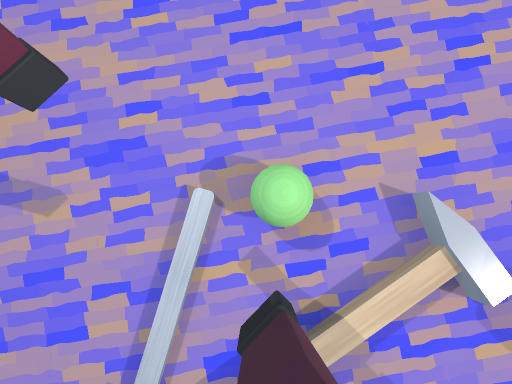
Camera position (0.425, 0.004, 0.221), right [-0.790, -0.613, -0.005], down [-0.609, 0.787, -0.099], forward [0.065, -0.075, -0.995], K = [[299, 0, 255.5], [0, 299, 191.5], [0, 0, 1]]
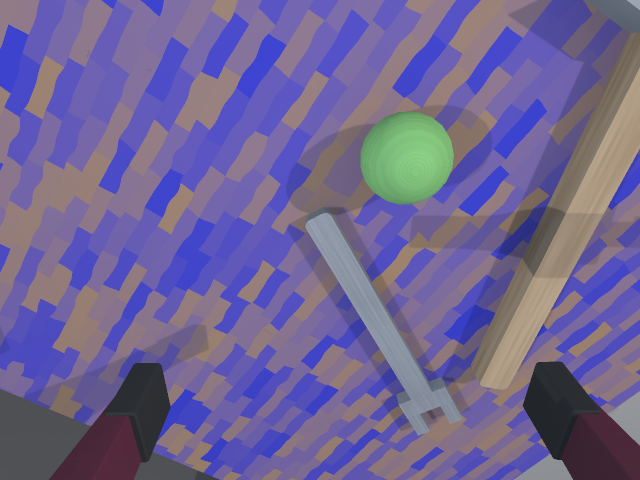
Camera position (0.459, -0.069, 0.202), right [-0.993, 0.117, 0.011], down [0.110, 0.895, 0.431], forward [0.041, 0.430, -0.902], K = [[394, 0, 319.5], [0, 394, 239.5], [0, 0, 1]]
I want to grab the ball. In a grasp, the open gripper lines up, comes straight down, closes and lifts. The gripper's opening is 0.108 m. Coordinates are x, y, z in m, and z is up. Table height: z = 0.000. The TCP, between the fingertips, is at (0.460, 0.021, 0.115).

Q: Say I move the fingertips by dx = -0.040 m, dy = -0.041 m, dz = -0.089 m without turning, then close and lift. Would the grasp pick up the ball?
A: Yes.
